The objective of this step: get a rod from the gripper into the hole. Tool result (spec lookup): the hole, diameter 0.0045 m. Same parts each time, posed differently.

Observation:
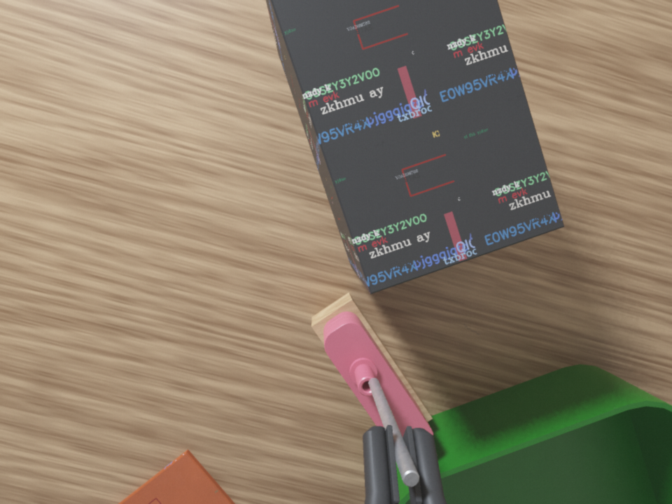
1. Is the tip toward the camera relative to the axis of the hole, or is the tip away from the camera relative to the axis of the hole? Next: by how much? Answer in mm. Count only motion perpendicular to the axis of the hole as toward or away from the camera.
toward, 2.2 mm
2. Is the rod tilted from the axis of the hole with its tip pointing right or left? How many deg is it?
left, 1°
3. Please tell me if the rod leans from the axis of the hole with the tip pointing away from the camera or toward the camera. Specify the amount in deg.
away, 1°
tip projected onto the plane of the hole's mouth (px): [372, 379]
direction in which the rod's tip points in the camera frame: [-0.04, -0.05, 1.00]

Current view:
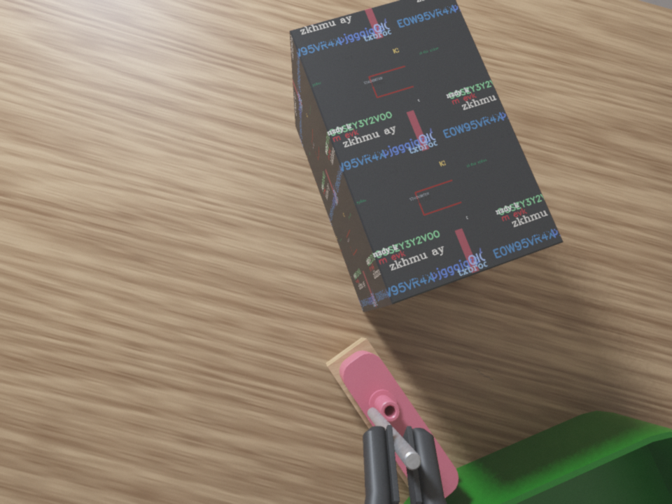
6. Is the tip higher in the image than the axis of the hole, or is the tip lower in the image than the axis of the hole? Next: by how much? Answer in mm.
higher, 0.2 mm
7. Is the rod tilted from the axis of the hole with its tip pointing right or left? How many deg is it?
0°
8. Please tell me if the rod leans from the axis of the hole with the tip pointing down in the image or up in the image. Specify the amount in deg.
down, 1°
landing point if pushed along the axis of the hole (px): [371, 411]
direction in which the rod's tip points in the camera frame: [-0.06, 0.19, 0.98]

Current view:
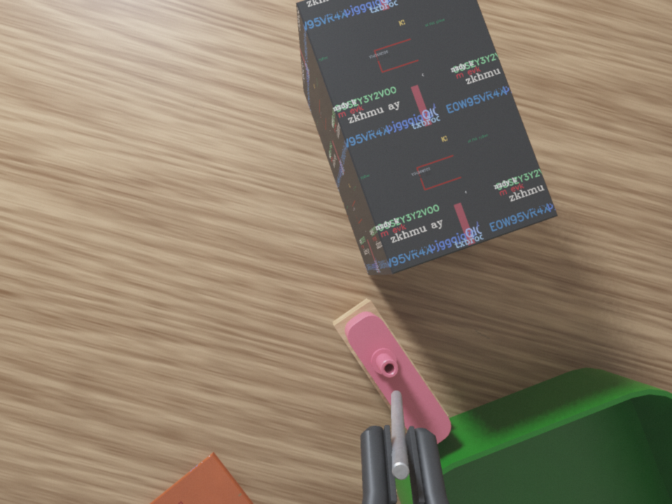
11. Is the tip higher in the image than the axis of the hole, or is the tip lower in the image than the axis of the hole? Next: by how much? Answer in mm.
lower, 6.4 mm
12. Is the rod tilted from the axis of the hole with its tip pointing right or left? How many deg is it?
right, 9°
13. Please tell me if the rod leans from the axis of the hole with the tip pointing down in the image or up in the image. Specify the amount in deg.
0°
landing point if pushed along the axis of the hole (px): [388, 383]
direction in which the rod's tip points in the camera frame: [0.13, 0.05, 0.99]

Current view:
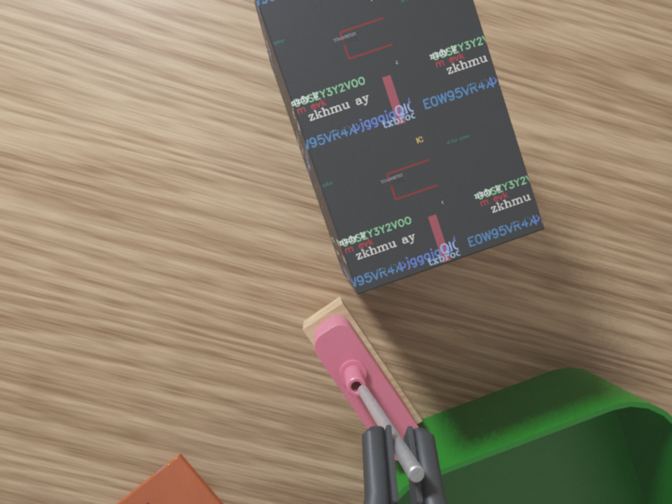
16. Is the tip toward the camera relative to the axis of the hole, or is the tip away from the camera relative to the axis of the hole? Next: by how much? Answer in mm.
toward, 0.9 mm
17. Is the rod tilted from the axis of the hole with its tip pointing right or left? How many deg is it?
left, 6°
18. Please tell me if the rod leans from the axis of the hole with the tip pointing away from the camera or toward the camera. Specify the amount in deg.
away, 2°
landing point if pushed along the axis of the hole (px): [360, 383]
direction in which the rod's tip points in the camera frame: [-0.13, 0.01, 0.99]
